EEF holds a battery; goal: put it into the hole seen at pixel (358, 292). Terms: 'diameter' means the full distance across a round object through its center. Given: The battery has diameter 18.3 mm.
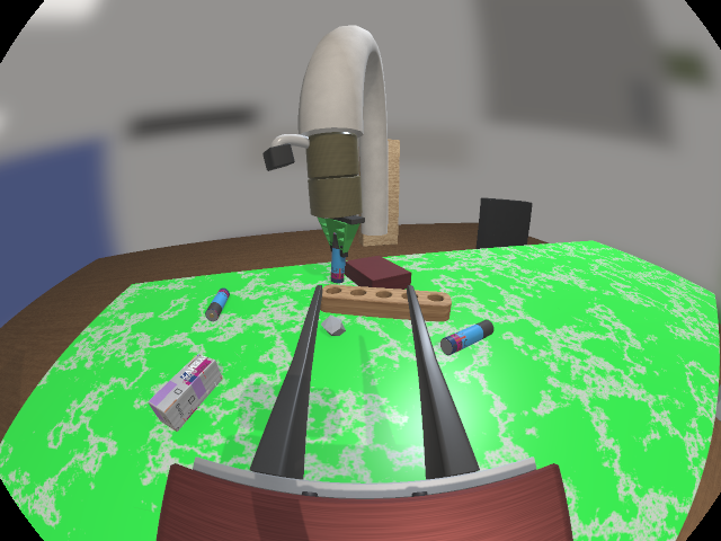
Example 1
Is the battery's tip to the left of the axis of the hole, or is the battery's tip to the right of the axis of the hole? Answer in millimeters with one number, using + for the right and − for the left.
-27

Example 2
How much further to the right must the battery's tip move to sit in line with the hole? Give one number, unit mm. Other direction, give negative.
+27

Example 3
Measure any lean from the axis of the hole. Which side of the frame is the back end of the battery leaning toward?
Right

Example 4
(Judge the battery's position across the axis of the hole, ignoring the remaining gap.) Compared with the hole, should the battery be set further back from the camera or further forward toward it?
Further forward

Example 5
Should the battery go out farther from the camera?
No
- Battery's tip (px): (337, 281)
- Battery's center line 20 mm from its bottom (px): (338, 266)
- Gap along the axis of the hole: 2 mm
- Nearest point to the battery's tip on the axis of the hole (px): (358, 290)
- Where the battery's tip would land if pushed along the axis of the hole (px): (337, 282)
